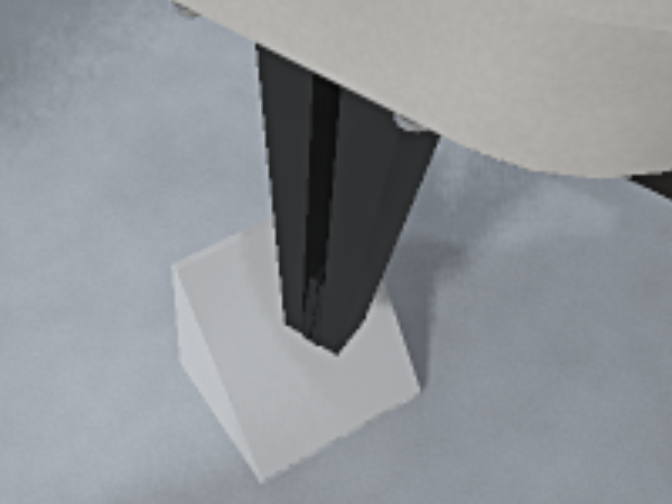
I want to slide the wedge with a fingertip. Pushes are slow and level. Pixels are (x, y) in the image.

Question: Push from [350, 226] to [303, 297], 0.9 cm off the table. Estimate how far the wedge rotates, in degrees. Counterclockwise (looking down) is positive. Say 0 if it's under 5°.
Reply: 0
